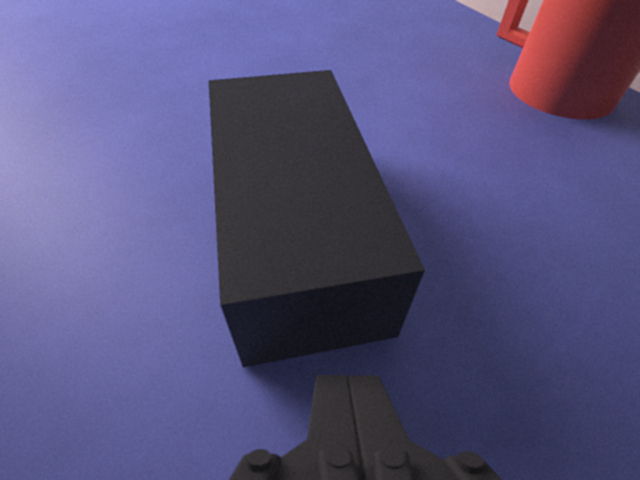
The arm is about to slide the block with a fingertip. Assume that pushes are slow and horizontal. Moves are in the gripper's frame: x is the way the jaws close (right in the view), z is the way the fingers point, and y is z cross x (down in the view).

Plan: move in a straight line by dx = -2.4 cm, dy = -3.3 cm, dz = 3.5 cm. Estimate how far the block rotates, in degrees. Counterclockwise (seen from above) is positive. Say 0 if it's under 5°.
-10

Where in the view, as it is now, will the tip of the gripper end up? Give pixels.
(278, 266)

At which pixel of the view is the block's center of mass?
(293, 195)

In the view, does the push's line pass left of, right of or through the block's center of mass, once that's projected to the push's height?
Left of it

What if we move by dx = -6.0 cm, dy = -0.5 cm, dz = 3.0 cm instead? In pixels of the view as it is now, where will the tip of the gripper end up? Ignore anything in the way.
(179, 343)

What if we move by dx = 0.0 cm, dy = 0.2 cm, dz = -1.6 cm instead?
(351, 443)

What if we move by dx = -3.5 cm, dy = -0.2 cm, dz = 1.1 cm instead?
(237, 377)

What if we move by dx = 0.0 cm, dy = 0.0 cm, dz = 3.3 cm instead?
(340, 354)

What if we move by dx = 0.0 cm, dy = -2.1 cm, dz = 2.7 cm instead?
(342, 307)

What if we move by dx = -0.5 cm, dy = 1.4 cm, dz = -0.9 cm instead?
(328, 466)

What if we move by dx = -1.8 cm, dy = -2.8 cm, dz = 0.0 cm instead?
(287, 309)
